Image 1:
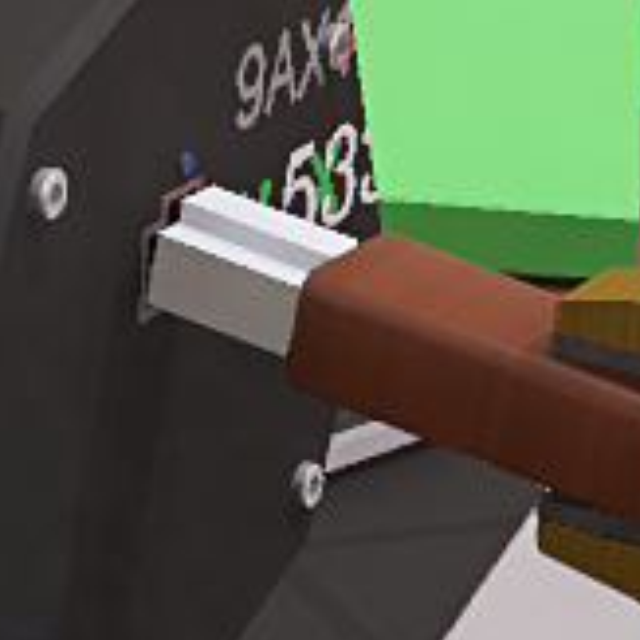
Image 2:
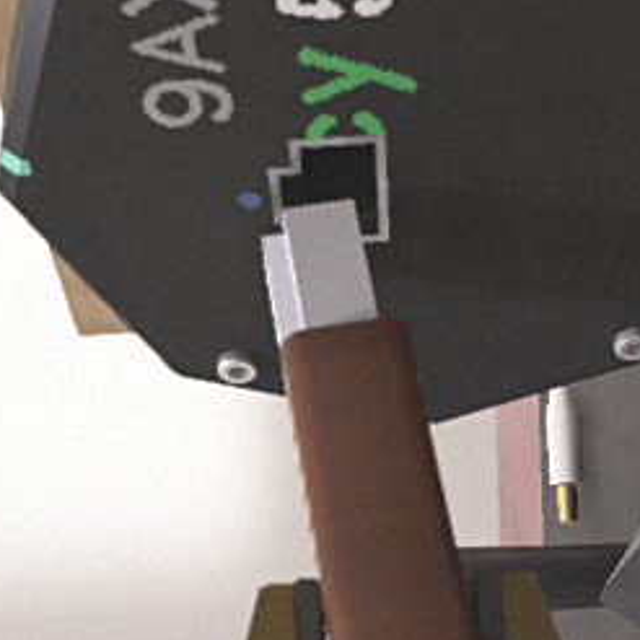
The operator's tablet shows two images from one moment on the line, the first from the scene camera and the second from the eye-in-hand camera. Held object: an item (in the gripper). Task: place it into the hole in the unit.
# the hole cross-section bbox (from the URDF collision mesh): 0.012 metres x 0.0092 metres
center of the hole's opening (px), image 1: [179, 256]
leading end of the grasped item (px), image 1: [185, 249]
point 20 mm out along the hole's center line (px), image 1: [384, 303]
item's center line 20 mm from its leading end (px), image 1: [385, 326]
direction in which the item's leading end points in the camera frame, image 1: [-0.89, -0.33, 0.32]
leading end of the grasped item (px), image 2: [320, 244]
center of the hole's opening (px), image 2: [340, 192]
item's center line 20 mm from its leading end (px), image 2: [354, 417]
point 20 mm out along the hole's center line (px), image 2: [349, 362]
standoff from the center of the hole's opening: 2.6 mm
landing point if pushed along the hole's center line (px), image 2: [319, 223]
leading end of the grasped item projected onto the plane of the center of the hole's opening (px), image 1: [158, 243]
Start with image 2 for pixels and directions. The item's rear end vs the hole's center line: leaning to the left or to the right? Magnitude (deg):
7° right
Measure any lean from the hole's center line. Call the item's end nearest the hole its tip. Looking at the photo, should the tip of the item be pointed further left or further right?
It should be pointed further right.
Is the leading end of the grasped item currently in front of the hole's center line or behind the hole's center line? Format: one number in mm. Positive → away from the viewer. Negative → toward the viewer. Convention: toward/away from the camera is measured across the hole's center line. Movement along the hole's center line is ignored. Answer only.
4.1
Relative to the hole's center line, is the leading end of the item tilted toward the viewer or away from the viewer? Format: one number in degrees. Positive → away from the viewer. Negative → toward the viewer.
-2
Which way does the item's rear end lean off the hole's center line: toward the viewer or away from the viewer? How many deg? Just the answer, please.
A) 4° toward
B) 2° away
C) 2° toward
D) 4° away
B
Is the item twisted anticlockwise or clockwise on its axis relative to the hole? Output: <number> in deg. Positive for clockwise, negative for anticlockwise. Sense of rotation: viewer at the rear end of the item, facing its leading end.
0
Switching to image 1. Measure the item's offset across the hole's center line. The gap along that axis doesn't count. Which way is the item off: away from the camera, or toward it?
toward
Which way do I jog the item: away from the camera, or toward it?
away
